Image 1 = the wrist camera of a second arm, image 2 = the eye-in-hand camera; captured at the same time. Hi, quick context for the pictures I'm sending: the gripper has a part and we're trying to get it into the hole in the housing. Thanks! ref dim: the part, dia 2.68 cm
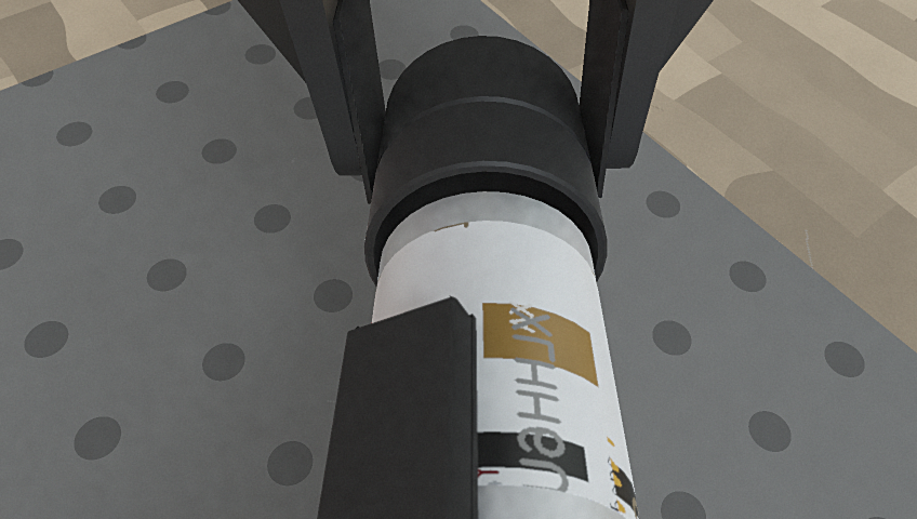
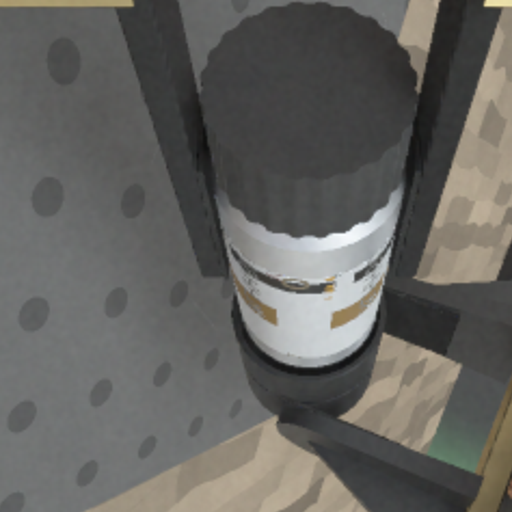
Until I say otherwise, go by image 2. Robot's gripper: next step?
It's lined up and straight, so guide it straight in.
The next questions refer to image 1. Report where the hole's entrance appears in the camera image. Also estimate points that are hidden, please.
(485, 260)
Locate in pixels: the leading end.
(485, 262)
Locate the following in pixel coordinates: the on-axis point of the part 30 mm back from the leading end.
(490, 478)
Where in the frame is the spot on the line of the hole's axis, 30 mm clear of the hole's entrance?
(490, 475)
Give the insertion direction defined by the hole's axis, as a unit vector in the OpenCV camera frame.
[0.01, -0.69, 0.72]
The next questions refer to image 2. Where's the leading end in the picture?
(308, 308)
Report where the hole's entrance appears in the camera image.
(308, 308)
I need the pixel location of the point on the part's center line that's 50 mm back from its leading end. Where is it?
(308, 139)
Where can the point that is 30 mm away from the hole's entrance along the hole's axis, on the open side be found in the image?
(308, 226)
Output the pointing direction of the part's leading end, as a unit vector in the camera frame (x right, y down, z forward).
[0.00, 0.29, 0.96]
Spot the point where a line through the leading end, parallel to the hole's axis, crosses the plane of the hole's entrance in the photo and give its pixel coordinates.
(308, 308)
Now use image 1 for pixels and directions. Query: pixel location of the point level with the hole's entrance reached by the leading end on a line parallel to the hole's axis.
(485, 260)
